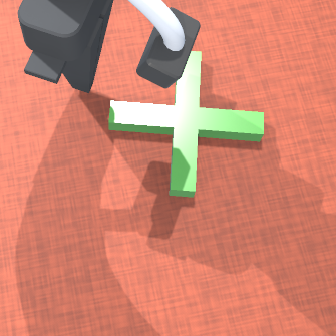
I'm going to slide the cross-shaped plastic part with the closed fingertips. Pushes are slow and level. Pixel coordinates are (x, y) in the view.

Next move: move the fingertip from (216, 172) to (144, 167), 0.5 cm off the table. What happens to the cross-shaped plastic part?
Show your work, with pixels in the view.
In the view, it goes mostly left.
The center of mass is at (185, 121).
The push's line passes below the center of mass.
Pushing left, below the center of mass, turns it clockwise.
Answer: It slides, and turns clockwise by about 40° (seen from above).
